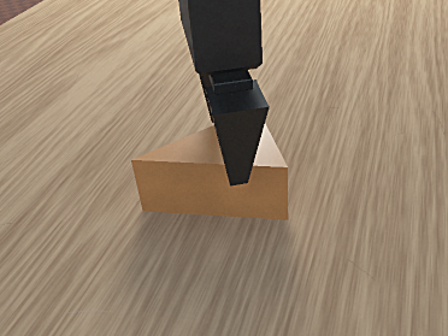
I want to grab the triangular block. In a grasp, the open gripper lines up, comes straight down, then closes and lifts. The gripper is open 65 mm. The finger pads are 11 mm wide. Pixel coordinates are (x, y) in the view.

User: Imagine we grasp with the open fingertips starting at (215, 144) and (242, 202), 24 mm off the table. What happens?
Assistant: It's held firmly, and lifts cleanly.
